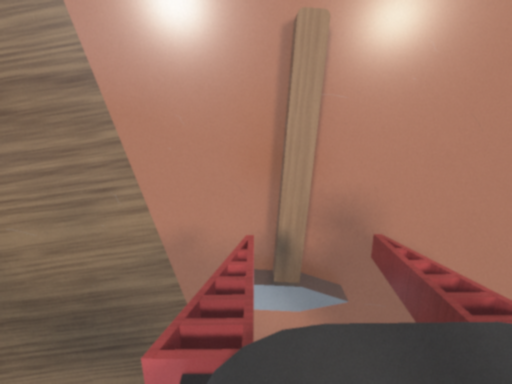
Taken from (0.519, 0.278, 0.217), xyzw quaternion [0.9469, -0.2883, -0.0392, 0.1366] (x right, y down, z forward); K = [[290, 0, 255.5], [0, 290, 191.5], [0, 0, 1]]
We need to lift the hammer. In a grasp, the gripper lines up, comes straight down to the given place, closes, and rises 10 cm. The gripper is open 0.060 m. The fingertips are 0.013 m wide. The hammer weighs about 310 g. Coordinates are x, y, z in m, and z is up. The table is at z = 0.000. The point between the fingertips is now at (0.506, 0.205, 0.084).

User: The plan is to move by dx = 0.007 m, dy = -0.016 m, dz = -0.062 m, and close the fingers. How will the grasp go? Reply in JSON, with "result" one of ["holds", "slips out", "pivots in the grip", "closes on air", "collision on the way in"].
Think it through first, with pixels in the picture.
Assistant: Open fingertips: (274, 218) and (358, 217)
Their height above the table: 0.022 m
Way in: clear.
Between the pads: nothing. They close 0.005 m short of it.
Answer: {"result": "closes on air"}
